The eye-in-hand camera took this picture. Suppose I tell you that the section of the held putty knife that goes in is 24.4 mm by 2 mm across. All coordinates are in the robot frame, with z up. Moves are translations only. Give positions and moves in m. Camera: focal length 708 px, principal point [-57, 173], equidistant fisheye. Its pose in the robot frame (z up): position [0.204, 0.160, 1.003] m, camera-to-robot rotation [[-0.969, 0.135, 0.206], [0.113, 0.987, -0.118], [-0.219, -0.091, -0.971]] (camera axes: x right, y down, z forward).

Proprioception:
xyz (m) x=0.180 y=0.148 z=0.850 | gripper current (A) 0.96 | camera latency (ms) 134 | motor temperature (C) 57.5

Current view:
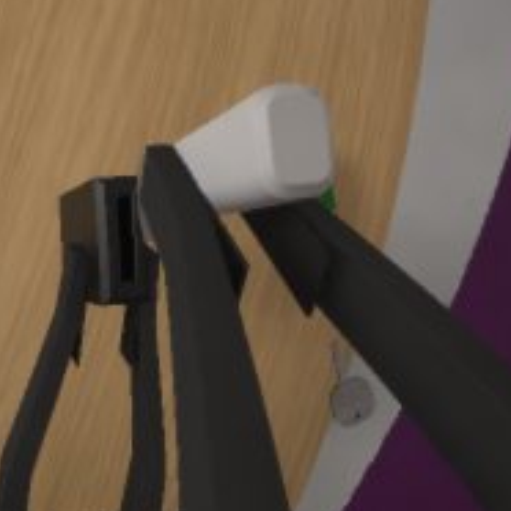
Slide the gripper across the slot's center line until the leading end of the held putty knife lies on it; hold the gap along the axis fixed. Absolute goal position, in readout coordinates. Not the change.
x=0.181 y=0.158 z=0.850
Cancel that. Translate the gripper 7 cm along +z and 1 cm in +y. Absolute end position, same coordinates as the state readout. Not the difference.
x=0.180 y=0.158 z=0.920
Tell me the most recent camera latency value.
134 ms
